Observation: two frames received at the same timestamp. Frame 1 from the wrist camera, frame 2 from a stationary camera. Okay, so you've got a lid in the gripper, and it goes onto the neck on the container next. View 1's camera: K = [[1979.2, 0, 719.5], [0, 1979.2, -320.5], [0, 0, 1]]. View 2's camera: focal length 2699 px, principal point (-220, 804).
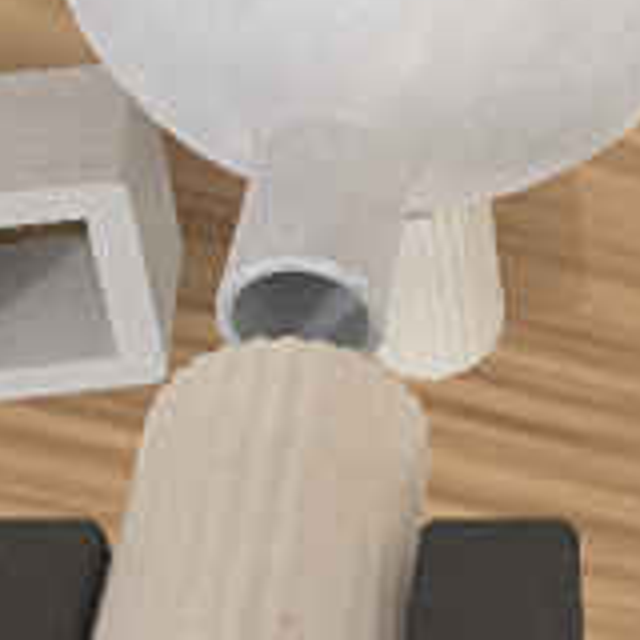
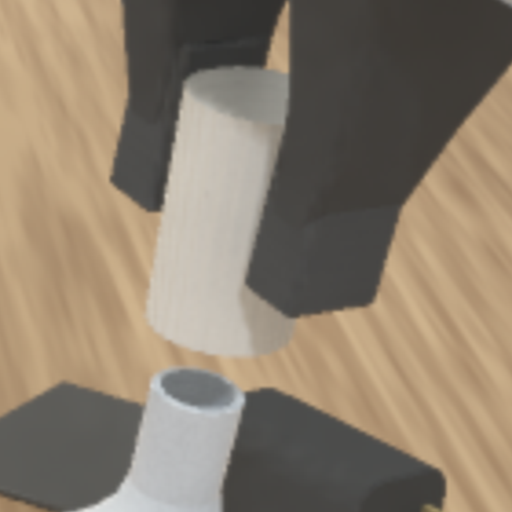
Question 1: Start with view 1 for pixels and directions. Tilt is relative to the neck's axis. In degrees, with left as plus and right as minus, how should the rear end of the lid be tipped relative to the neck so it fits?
+2°
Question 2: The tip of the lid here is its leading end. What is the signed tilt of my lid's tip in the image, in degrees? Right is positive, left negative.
-2°
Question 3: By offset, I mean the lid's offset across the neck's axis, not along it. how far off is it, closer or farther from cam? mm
farther, 1 mm
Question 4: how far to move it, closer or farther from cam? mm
closer, 1 mm
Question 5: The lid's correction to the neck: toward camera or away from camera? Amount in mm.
Toward camera, 1 mm.
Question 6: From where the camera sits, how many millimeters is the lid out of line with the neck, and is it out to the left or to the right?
1 mm, to the right
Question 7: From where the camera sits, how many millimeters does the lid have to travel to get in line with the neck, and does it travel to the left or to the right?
1 mm, to the left
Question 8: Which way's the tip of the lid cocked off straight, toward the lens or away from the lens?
Away
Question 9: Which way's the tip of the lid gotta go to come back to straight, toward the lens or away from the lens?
Toward
